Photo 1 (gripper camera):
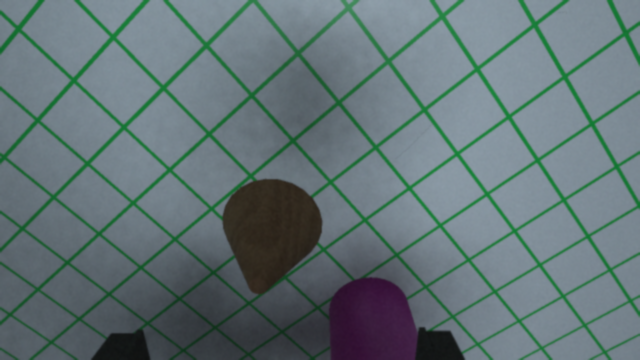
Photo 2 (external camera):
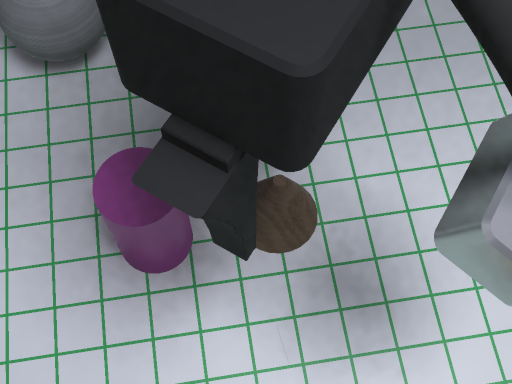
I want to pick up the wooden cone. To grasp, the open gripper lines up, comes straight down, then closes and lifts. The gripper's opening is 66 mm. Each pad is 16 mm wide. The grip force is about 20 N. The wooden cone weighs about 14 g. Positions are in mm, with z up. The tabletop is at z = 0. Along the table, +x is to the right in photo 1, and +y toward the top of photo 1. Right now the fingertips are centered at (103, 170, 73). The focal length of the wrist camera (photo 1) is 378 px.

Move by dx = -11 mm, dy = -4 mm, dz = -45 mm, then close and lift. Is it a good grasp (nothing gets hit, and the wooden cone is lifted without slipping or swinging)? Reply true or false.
true

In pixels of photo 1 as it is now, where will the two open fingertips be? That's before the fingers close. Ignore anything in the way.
(172, 259) and (354, 257)

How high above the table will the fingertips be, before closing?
27 mm
